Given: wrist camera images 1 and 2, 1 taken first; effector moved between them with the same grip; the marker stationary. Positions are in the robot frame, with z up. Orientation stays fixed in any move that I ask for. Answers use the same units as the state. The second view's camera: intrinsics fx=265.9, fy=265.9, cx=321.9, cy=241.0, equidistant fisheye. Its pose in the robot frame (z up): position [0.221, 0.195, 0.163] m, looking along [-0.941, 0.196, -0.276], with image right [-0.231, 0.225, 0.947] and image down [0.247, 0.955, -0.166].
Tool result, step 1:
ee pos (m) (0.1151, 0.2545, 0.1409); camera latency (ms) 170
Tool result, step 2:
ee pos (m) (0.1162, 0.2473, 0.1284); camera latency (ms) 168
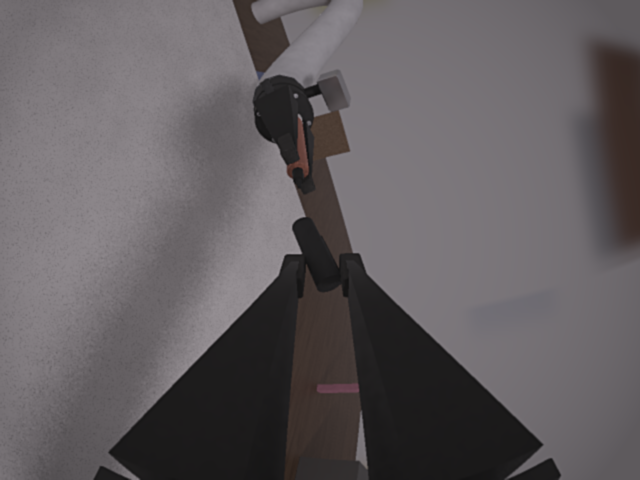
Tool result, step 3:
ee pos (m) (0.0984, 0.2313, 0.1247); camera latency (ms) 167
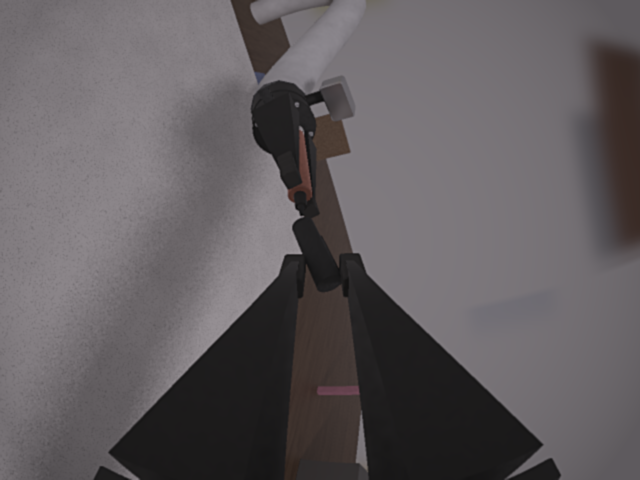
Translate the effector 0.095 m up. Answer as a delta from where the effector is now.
(0.0000, 0.0000, 0.0950)

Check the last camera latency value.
167 ms

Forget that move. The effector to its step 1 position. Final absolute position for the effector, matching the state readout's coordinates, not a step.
(0.1151, 0.2545, 0.1409)
